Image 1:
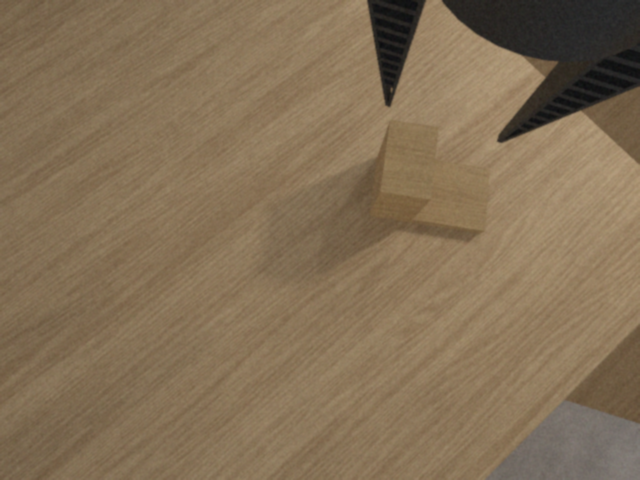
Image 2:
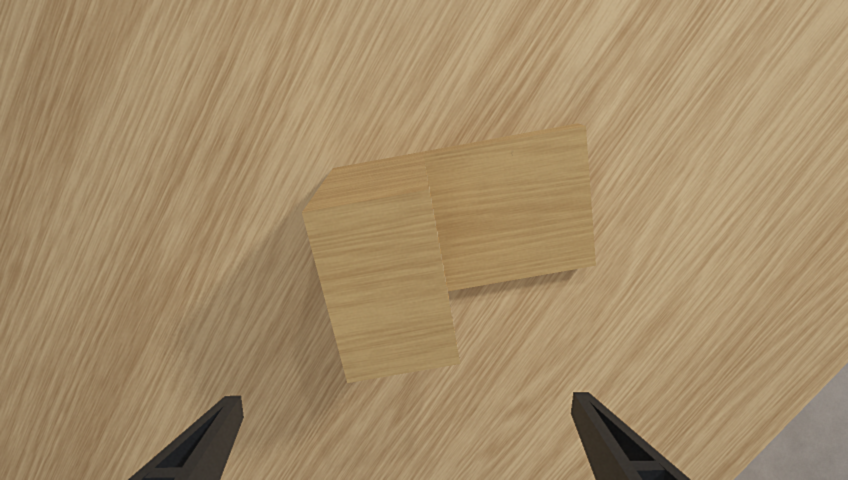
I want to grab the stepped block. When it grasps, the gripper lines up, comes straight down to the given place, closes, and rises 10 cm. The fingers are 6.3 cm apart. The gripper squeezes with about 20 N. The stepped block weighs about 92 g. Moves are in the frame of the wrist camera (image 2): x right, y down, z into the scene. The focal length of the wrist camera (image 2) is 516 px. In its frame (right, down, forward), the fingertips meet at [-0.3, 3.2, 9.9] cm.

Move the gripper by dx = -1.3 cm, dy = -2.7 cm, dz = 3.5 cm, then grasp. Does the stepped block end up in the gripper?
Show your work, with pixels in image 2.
Open fingertips: [240, 255] and [484, 255]
Their height above the table: 7.3 cm
Way in: clear.
Between the pads: nothing. They close 1.1 cm short of it.
Answer: No
